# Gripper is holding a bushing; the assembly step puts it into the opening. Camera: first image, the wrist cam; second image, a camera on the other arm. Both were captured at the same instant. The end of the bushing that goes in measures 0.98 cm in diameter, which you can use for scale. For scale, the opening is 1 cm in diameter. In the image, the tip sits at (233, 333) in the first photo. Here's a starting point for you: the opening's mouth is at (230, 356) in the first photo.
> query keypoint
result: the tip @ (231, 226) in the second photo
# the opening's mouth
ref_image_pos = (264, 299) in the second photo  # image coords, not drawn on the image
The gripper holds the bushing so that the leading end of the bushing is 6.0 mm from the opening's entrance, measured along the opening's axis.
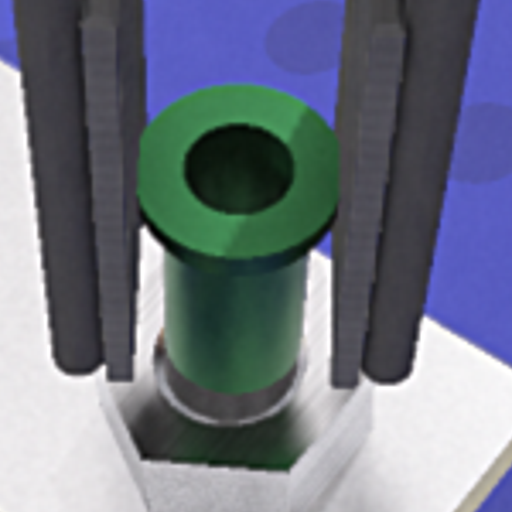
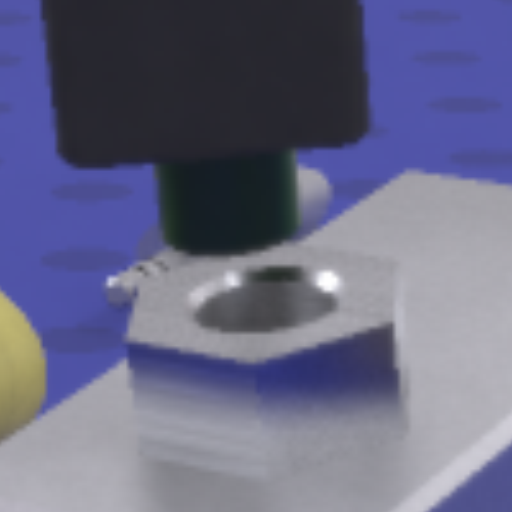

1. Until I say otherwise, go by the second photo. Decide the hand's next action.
Tilt the bushing's tail end 4 deg further from the camera, pivoting on its tip. Move the bushing 1.8 mm to the right and 0.5 mm further from the camera. Then guide it straight in.
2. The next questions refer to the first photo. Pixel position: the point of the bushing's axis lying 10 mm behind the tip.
(236, 251)
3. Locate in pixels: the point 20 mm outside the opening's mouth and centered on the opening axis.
(216, 194)
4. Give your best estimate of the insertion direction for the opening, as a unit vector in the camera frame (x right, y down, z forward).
[0.07, 0.38, 0.92]
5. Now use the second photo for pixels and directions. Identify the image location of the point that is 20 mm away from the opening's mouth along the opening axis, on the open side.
(235, 29)
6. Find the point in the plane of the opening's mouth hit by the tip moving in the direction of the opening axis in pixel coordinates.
(239, 304)
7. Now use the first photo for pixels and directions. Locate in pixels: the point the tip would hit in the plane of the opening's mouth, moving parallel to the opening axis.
(237, 377)
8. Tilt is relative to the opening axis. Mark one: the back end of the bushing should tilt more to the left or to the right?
left
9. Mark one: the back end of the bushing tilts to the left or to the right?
right
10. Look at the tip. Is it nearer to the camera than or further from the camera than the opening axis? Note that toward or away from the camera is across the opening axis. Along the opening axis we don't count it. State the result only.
nearer
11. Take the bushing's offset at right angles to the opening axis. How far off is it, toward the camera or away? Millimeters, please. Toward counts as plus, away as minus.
+1.8 mm
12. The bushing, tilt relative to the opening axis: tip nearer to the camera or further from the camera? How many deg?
1 deg nearer
